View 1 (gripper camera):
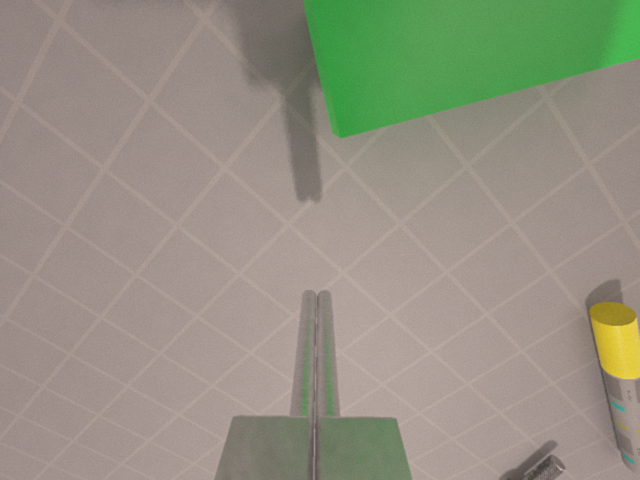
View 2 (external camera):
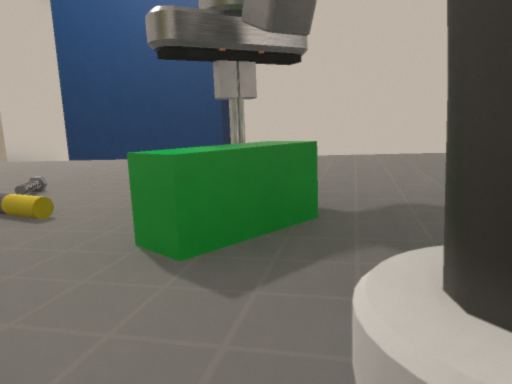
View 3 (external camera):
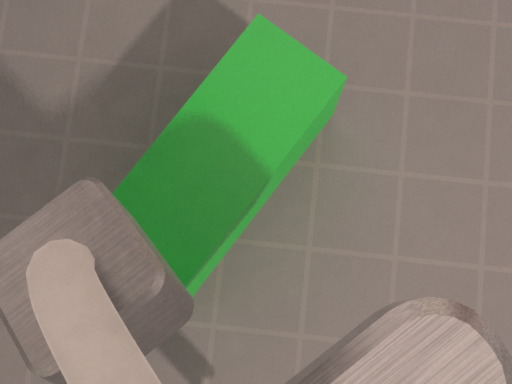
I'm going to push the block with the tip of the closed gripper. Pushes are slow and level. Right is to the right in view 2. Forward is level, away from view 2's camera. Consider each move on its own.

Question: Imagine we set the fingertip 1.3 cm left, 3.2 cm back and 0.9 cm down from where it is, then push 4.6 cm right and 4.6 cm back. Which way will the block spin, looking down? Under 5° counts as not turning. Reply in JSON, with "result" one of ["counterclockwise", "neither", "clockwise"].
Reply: {"result": "clockwise"}

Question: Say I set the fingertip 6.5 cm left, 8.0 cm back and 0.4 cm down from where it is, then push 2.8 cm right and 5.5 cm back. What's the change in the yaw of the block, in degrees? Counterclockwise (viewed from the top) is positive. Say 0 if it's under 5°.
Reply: 17

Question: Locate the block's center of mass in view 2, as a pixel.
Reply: [233, 188]
